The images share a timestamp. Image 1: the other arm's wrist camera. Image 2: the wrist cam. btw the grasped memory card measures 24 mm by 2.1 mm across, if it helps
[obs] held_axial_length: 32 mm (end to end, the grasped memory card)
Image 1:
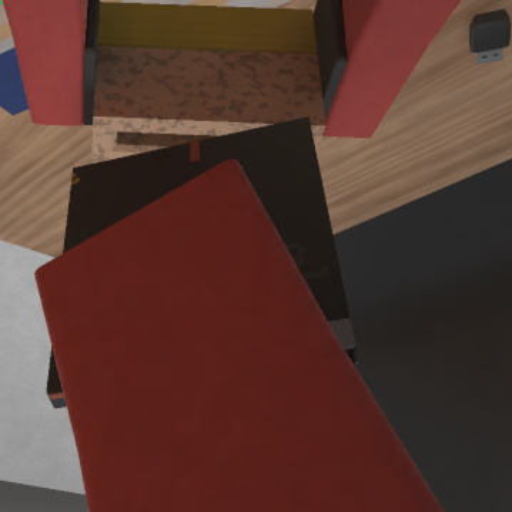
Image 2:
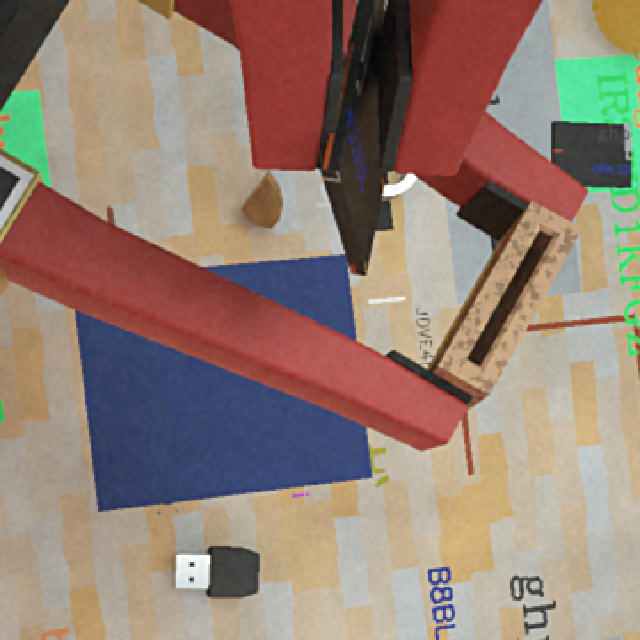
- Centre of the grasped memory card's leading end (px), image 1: (189, 150)
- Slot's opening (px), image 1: (204, 145)
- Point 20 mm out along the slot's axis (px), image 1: (207, 261)
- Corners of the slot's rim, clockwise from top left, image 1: (116, 135), (295, 142), (291, 155), (116, 148)
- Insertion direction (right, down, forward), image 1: [0.06, -0.86, 0.51]
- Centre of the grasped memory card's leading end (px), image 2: (375, 194)
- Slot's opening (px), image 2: (511, 296)
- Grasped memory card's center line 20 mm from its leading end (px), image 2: (361, 124)
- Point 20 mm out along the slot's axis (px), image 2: (545, 261)
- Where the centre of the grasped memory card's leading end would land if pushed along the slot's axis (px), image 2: (355, 247)
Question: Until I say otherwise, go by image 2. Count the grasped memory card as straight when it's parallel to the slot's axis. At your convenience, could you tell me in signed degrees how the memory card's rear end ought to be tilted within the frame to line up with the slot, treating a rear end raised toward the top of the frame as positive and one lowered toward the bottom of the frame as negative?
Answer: -6°
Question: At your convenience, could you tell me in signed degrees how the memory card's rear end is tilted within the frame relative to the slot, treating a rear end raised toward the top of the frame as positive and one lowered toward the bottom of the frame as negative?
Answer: +6°
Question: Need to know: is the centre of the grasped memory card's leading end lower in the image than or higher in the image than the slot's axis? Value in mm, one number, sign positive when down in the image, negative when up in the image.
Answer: -8
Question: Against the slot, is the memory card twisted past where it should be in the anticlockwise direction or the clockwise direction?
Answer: anticlockwise
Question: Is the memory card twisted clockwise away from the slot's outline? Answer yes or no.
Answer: No
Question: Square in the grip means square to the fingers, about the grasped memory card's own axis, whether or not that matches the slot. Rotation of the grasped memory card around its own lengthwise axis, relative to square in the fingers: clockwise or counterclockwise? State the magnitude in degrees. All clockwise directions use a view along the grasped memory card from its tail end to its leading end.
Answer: 11 degrees clockwise
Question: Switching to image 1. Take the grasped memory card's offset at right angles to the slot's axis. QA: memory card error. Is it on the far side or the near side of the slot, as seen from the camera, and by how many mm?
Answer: Near side, 26 mm
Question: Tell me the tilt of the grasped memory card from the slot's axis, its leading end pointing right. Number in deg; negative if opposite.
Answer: -1
